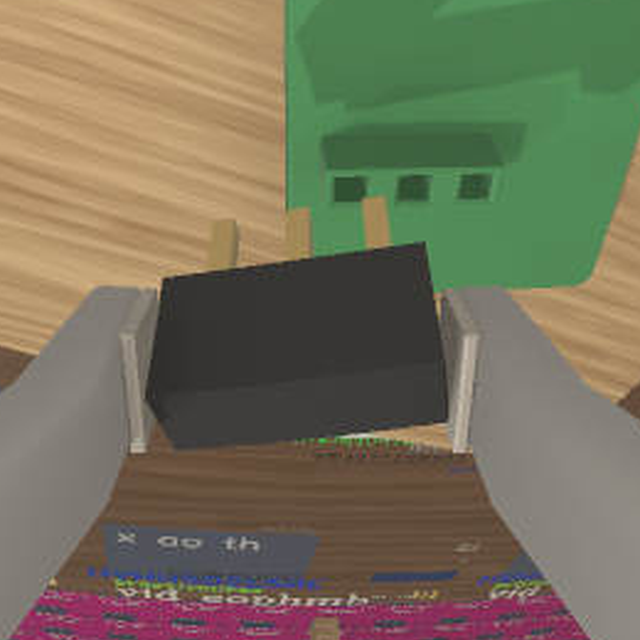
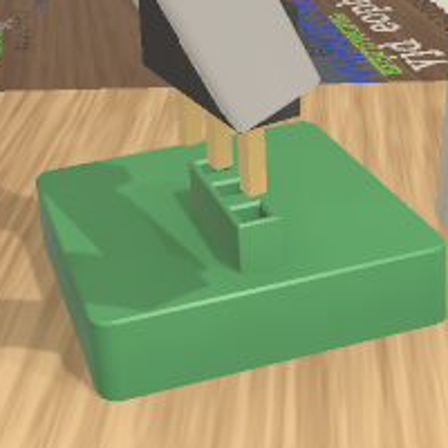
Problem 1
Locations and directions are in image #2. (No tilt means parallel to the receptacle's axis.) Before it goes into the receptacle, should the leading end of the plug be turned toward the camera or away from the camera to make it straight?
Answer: toward
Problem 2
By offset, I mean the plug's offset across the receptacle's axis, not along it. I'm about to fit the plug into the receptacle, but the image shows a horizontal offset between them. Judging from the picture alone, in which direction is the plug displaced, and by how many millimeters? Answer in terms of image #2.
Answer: Left, 2.0 mm.
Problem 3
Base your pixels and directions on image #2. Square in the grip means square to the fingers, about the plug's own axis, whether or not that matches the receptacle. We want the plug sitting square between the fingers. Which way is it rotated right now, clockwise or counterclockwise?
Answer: Right now it's rotated counterclockwise, by 11°.
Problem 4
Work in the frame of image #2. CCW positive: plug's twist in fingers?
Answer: +11°
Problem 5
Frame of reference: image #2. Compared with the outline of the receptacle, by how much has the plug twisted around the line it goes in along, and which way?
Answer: Anticlockwise, 11°.
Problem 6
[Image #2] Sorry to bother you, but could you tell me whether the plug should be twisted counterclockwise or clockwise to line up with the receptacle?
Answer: Clockwise
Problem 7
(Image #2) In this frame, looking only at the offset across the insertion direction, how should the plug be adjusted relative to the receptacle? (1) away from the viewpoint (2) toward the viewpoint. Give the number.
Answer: 1
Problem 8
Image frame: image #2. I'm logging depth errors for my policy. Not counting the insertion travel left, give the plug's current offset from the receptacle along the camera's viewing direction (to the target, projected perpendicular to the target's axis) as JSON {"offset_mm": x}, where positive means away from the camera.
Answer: {"offset_mm": -24.1}
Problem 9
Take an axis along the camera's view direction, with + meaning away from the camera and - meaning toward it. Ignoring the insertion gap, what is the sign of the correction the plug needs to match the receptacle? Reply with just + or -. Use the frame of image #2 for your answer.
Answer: +
